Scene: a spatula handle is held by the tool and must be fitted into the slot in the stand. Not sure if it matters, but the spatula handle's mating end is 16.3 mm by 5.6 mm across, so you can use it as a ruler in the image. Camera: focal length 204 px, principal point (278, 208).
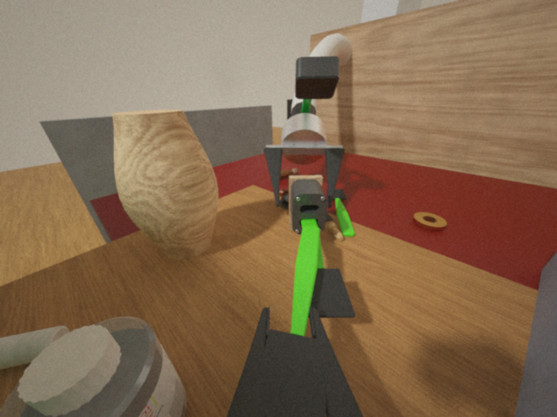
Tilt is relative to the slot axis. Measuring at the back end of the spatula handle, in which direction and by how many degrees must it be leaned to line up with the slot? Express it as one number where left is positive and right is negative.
-12°
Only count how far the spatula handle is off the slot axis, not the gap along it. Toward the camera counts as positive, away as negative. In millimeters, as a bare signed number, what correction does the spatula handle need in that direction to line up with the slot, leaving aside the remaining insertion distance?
5
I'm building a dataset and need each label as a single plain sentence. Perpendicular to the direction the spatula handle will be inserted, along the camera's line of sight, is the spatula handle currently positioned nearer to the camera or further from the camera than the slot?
It is positioned further from the camera.
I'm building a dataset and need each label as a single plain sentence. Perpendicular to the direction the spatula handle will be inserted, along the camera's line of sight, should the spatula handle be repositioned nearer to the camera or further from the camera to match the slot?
It should be repositioned nearer to the camera.
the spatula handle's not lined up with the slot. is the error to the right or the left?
to the left
